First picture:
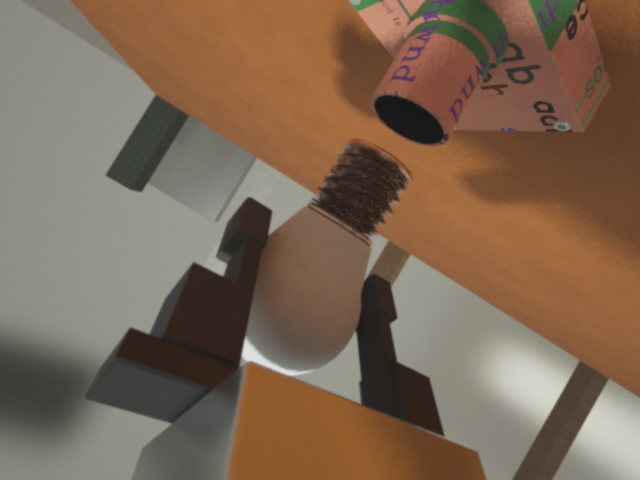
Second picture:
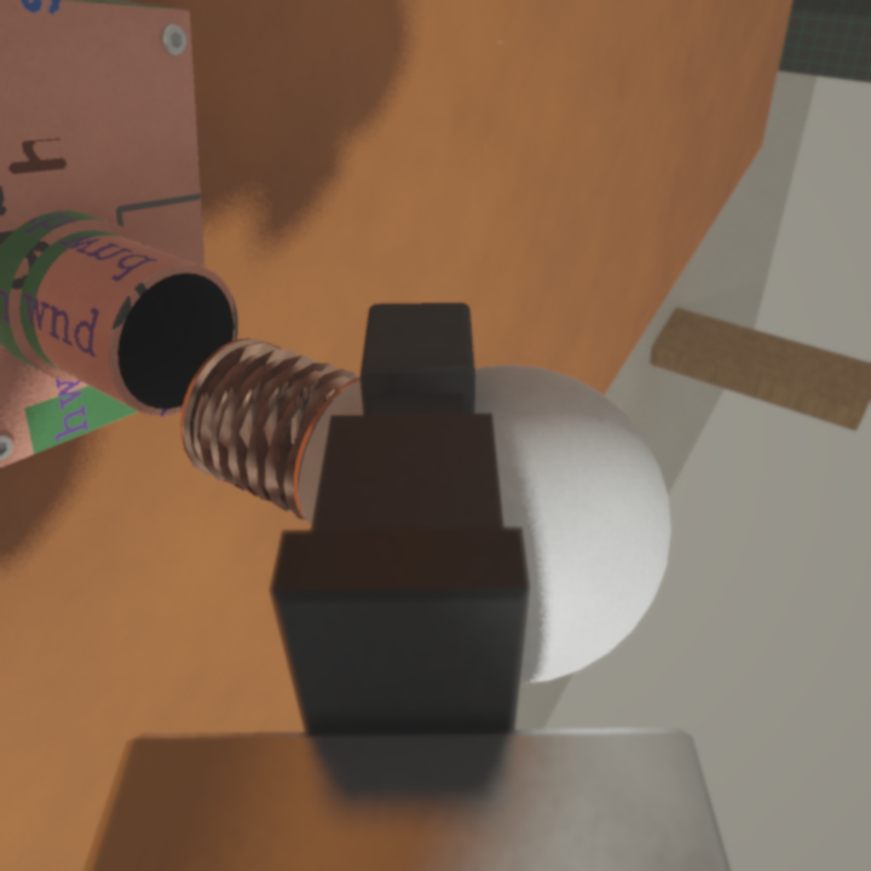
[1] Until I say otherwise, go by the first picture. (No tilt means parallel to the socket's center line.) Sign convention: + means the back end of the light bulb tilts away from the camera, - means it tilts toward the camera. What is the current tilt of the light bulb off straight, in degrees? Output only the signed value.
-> +3

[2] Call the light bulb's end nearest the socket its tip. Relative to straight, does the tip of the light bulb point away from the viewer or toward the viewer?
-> toward

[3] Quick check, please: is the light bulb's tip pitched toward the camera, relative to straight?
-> Yes

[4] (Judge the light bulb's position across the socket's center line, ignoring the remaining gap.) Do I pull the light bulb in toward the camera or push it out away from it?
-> Push it out away from the camera, 6.3 mm.
